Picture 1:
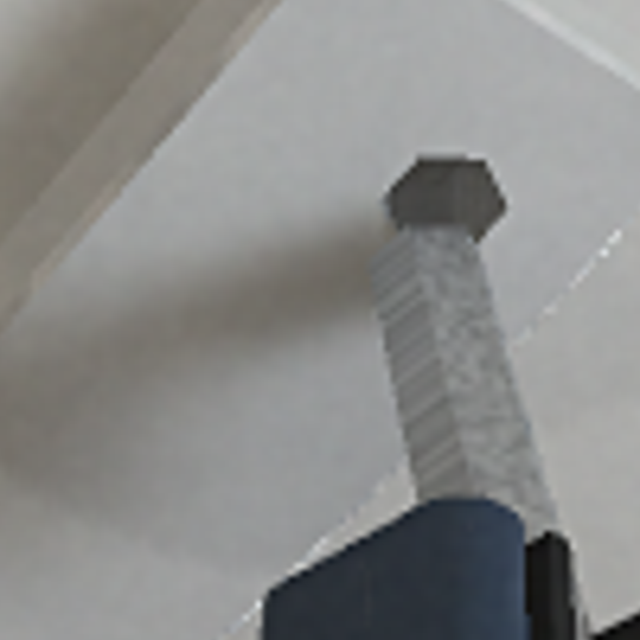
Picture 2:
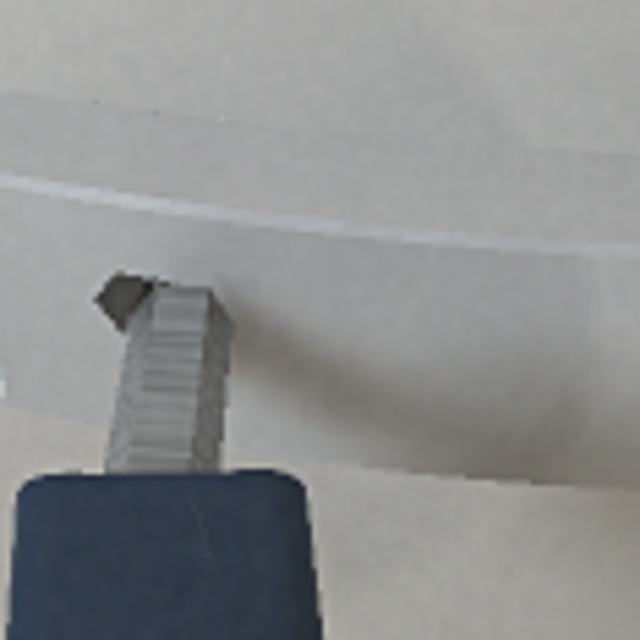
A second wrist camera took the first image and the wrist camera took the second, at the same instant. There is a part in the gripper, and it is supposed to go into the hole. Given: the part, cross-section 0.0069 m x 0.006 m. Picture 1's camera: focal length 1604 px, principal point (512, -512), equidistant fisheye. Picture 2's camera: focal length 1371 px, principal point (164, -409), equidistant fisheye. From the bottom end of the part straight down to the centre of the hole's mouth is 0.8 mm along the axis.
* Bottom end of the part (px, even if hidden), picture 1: (425, 257)
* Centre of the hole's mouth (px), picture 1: (443, 206)
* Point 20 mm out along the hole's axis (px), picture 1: (522, 419)
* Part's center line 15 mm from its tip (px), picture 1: (476, 463)
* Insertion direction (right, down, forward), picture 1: [-0.22, -0.10, 0.97]
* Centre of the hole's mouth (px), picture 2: (144, 308)
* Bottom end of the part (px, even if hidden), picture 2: (182, 315)
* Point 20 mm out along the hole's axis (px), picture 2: (52, 530)
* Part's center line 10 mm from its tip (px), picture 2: (170, 410)
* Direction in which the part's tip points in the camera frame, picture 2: [0.09, -0.16, 0.98]
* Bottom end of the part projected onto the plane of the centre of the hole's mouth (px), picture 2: (185, 307)
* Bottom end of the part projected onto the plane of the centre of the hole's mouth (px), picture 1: (422, 250)
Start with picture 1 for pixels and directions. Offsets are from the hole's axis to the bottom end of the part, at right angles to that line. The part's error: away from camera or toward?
Away from the camera.
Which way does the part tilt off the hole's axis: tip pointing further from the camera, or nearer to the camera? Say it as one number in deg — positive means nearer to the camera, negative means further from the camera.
+13.3
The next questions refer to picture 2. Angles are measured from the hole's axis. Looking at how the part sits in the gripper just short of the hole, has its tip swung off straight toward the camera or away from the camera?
Its tip has swung 11.5° away from the camera.
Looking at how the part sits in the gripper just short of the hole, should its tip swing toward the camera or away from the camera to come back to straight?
Its tip should swing 11.5° toward the camera.
